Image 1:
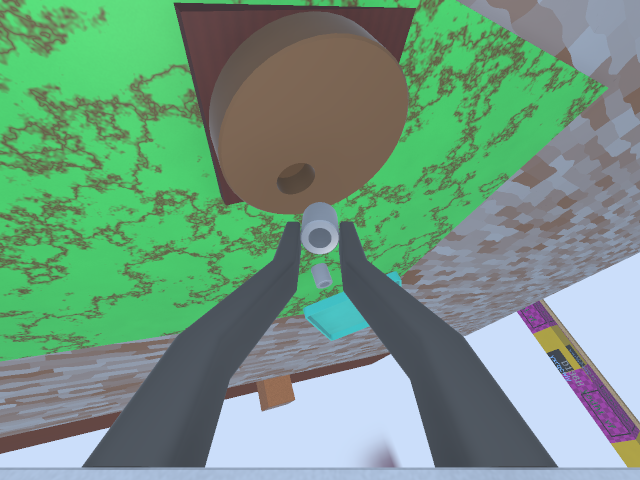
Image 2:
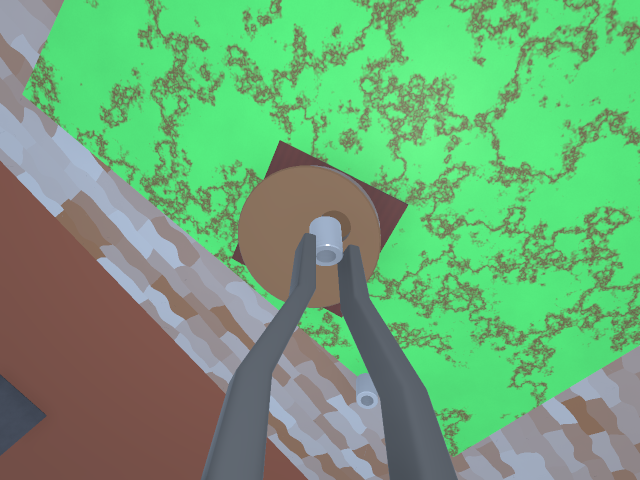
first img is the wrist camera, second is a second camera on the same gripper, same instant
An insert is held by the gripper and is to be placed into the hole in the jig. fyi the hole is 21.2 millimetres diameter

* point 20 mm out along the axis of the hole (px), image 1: (310, 207)
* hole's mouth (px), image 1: (296, 179)
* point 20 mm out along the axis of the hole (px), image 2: (329, 234)
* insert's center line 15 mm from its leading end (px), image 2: (325, 248)
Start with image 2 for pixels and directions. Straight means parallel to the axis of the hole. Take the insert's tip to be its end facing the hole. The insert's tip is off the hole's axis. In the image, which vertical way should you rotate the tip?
Down
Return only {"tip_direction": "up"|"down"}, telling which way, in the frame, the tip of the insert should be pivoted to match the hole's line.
{"tip_direction": "down"}
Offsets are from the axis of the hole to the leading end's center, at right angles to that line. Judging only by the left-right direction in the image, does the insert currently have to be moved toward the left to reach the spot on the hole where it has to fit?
No
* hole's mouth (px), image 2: (334, 227)
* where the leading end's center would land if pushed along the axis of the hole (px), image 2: (331, 219)
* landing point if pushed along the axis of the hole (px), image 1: (302, 183)
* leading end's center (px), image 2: (325, 227)
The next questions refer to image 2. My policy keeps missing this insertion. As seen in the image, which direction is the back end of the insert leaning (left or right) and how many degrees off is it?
Right, 10 degrees
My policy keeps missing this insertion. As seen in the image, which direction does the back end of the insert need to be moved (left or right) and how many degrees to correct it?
Left, 10 degrees
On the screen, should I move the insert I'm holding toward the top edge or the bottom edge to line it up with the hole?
bottom
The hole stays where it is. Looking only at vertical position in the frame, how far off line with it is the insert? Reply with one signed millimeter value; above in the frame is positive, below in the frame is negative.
+5 mm
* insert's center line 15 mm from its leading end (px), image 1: (320, 232)
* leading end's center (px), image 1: (320, 218)
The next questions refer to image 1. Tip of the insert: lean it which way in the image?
Left
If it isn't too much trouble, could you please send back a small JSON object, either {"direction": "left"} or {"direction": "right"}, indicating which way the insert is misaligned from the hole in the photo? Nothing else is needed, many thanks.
{"direction": "right"}
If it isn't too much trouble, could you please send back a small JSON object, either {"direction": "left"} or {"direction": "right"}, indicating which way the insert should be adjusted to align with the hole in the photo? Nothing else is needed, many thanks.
{"direction": "left"}
